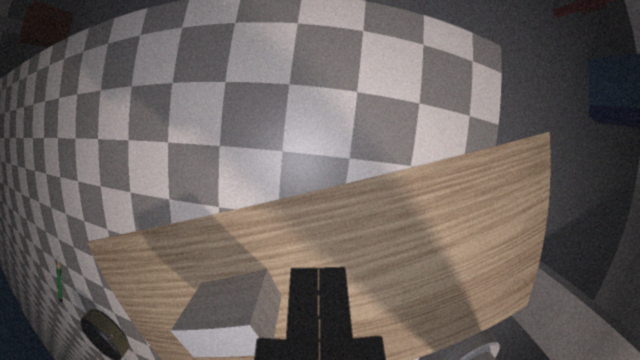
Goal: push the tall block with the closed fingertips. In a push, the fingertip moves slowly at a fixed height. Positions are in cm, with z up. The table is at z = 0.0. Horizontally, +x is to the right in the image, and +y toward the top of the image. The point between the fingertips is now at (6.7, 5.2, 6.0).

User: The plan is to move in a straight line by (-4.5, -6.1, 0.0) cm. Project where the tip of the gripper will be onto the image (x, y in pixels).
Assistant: (251, 341)

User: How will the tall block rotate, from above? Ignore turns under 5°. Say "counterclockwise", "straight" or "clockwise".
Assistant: clockwise
